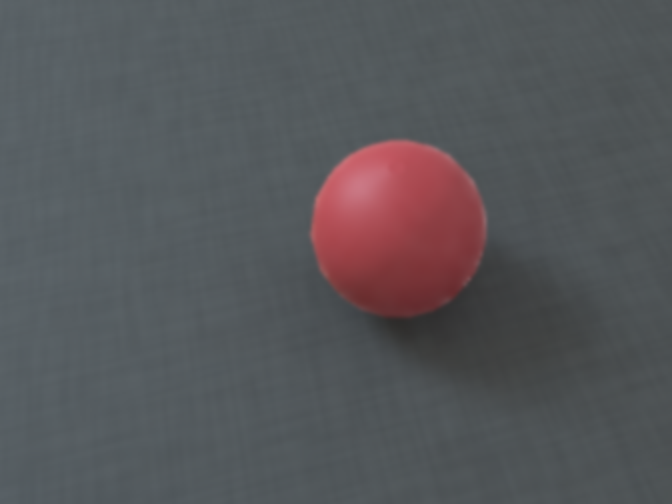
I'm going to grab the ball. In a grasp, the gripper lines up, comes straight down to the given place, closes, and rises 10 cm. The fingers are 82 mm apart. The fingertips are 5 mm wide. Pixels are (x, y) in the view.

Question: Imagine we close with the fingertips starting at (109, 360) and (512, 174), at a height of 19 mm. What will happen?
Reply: It's held firmly, and lifts cleanly.
